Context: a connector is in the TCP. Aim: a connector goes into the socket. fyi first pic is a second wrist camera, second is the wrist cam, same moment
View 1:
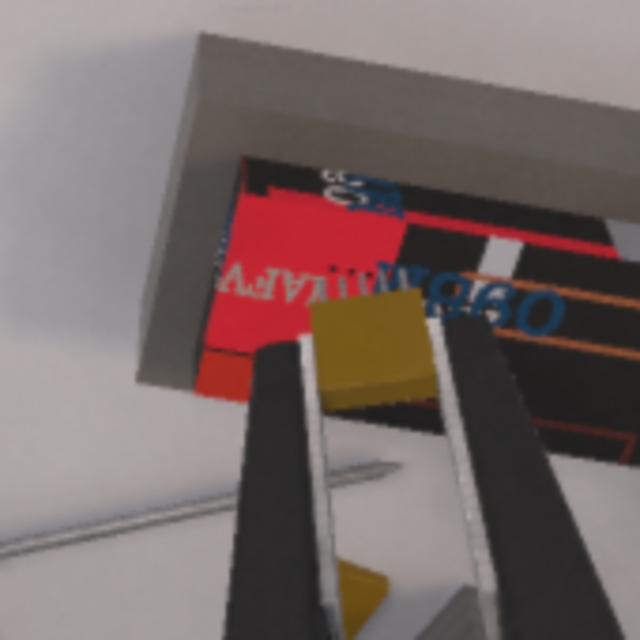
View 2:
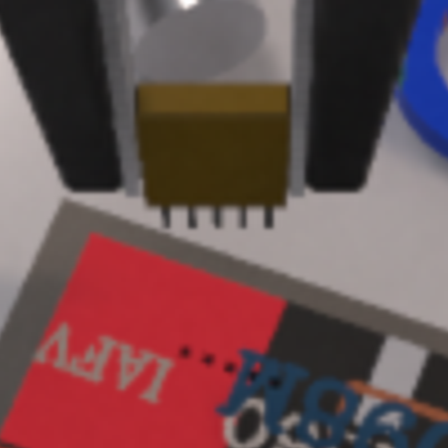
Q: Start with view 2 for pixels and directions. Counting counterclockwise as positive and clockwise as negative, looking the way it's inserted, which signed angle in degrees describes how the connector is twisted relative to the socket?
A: 20.9°
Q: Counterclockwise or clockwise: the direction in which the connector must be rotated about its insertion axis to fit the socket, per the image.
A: clockwise
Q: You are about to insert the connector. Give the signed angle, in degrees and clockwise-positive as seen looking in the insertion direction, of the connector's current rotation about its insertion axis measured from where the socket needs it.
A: -20.9°
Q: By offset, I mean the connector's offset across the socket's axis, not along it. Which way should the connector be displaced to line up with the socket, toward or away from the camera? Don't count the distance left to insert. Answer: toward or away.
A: toward
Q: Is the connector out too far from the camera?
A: Yes
